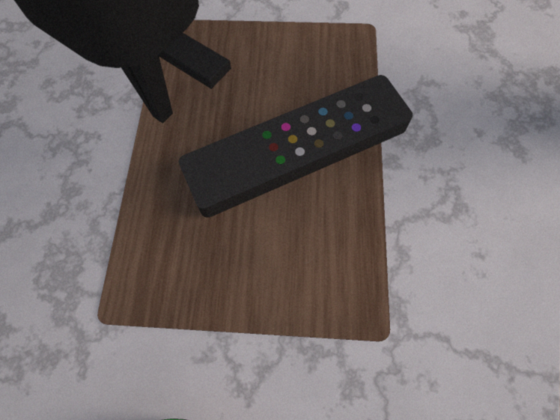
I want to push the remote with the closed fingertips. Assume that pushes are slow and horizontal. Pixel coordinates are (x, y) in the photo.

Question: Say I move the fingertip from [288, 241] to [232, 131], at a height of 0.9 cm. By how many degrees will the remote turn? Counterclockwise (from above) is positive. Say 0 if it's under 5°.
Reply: -35
